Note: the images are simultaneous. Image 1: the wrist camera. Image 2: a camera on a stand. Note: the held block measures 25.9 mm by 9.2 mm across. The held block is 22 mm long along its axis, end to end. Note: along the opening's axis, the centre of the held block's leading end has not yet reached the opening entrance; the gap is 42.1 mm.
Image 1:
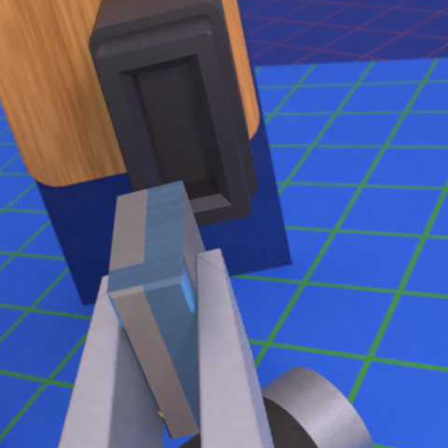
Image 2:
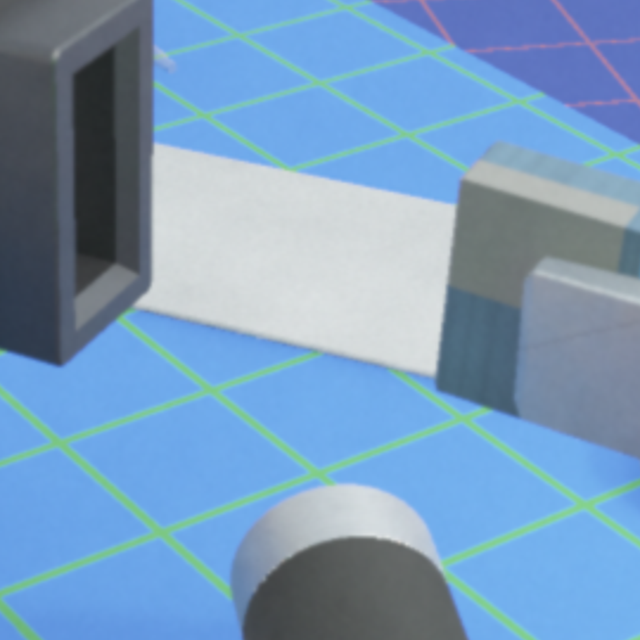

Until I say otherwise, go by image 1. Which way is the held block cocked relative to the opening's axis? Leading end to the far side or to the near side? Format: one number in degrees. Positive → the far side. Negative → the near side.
-3

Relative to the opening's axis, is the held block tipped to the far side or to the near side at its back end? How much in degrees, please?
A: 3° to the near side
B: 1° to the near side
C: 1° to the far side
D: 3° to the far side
D

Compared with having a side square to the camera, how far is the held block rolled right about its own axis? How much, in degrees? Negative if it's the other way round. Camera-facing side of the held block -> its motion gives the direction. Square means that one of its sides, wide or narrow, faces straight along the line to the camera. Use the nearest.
-16

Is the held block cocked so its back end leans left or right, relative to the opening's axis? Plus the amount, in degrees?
0°

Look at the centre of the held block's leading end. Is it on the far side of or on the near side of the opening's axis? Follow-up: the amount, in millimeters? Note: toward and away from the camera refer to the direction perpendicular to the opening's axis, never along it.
Near side, 0.5 mm

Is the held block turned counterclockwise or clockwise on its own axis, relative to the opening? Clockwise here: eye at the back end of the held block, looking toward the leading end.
Counterclockwise

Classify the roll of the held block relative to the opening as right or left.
Left
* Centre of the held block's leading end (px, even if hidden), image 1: (176, 260)
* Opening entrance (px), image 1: (177, 142)
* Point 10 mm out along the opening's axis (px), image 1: (177, 165)
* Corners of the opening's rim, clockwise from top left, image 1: (130, 80), (188, 67), (220, 198), (167, 209)
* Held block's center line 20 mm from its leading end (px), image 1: (176, 354)
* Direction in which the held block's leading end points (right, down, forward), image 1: [0.00, -0.60, 0.80]
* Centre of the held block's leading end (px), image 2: (461, 266)
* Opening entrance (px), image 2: (107, 179)
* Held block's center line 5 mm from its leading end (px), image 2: (506, 280)
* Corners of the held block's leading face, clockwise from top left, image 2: (490, 145), (464, 346), (433, 383), (459, 179)
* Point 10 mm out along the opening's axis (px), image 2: (187, 200)
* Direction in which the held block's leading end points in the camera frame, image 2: [-0.88, -0.31, 0.37]
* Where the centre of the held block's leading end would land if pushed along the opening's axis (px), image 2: (107, 175)
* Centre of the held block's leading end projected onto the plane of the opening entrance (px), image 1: (176, 139)

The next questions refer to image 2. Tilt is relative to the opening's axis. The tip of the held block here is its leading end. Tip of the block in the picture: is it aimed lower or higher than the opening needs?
higher

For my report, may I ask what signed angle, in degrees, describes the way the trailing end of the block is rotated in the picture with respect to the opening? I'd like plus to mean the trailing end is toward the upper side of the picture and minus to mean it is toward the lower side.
-3°
